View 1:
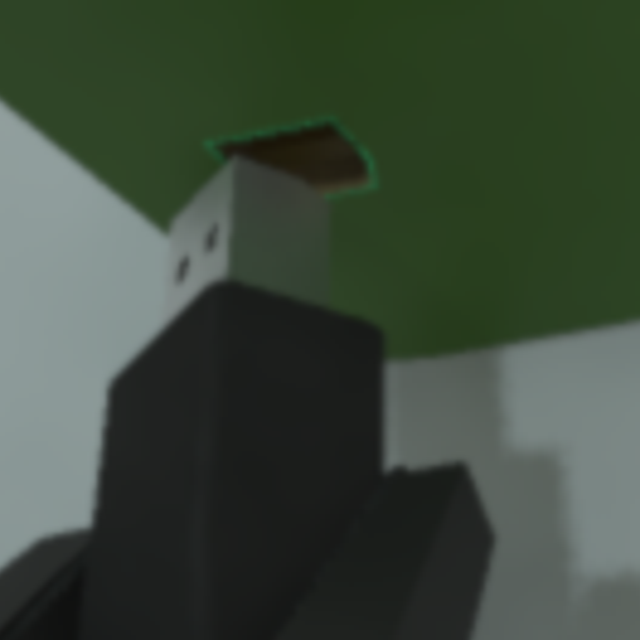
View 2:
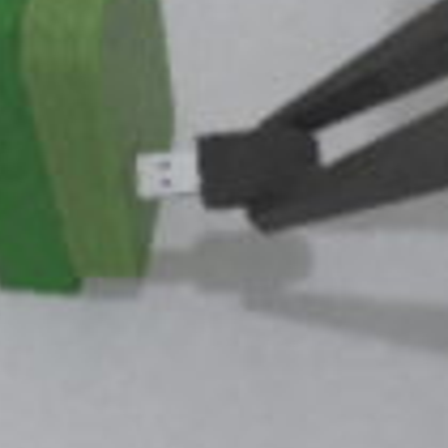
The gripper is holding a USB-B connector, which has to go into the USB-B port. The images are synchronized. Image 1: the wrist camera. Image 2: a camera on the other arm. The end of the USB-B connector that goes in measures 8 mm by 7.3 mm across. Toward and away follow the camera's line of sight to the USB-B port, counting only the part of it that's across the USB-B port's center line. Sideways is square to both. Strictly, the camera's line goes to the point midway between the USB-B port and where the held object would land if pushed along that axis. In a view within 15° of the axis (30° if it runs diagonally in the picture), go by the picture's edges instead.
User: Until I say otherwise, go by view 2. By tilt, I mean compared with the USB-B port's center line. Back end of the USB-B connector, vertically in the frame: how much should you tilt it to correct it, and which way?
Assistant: 8.3°, down

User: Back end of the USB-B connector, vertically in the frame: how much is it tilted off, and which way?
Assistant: 8.3°, up

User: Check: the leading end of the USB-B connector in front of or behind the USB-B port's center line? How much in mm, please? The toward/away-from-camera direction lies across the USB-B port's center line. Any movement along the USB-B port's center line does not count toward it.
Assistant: 2 mm in front

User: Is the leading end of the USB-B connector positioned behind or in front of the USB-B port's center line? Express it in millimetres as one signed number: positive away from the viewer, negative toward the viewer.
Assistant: -2

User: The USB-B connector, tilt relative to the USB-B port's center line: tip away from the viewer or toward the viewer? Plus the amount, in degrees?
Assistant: 2.9° toward

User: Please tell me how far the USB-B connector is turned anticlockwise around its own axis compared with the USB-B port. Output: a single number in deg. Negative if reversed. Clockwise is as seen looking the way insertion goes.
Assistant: 31.2

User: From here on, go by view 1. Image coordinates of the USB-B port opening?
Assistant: (302, 164)

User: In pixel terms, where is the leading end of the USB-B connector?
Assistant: (257, 204)

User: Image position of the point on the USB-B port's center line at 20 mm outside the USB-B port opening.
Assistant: (259, 440)

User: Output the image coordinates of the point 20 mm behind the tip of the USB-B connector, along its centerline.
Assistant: (242, 463)

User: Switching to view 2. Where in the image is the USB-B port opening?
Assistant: (135, 159)

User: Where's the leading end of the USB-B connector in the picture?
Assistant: (139, 180)

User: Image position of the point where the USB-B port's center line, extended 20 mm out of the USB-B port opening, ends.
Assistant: (236, 163)

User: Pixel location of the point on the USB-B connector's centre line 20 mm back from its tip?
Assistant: (241, 170)

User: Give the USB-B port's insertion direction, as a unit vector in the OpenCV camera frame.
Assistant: [-0.97, -0.05, 0.23]

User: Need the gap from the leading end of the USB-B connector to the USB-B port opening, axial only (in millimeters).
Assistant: 1

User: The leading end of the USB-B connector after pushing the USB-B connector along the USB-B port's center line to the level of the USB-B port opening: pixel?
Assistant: (133, 180)

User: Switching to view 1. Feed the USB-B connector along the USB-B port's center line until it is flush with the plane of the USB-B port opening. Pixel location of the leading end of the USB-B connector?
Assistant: (259, 189)

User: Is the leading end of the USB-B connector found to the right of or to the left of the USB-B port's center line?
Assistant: Left
